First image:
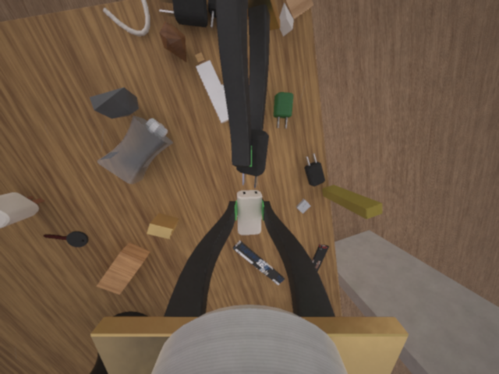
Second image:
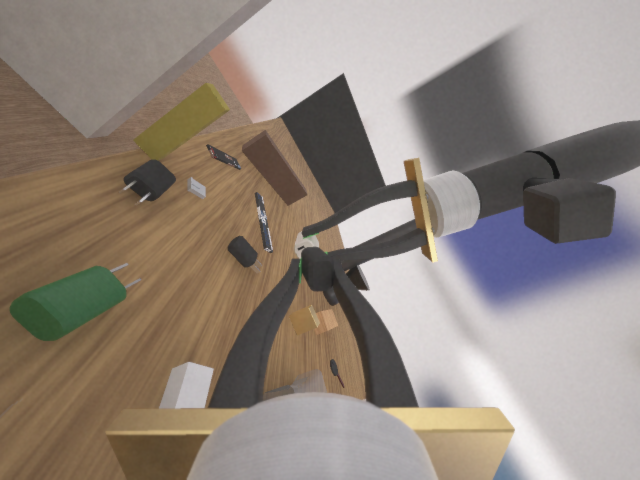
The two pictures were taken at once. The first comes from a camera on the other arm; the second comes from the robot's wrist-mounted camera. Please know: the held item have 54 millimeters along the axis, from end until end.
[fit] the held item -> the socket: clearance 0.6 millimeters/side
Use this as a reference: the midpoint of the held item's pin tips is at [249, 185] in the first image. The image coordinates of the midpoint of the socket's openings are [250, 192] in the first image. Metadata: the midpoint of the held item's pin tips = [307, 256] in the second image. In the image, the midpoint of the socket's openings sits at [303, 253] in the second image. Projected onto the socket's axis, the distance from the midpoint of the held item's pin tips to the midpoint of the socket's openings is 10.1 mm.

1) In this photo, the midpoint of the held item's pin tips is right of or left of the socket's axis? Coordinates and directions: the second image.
Right

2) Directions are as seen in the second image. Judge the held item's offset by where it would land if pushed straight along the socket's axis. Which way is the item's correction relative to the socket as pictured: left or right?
Left

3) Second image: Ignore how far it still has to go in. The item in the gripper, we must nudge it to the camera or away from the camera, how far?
Away from the camera, 2 mm.

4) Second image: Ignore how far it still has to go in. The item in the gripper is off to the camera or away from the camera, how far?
To the camera, 2 mm.

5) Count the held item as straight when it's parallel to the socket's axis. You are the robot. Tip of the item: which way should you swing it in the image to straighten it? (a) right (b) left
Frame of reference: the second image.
a

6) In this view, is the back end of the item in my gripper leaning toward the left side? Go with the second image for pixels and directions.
No

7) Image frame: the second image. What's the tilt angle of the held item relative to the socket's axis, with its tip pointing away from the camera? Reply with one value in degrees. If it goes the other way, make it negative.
9.3

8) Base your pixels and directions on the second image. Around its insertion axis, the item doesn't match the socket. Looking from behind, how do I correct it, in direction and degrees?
Counter-clockwise by 26.4°

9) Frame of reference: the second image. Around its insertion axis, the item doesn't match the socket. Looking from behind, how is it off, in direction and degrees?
Clockwise by 26.4°

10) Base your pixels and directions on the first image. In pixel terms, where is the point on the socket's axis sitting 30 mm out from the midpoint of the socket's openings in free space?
[250, 165]

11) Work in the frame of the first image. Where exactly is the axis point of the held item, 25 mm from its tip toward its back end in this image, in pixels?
[251, 163]

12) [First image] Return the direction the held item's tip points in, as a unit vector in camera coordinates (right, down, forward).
[-0.04, 0.81, 0.58]

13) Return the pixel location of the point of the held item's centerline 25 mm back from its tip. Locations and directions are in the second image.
[313, 263]

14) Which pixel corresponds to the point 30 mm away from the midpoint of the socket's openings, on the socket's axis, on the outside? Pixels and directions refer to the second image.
[301, 266]

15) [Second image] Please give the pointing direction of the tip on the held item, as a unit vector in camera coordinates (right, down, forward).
[-0.25, -0.18, 0.95]

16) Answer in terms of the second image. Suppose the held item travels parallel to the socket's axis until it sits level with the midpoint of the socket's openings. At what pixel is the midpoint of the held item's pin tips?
[308, 252]

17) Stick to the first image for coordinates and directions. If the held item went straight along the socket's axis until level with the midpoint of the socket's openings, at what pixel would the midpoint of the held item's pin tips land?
[249, 194]
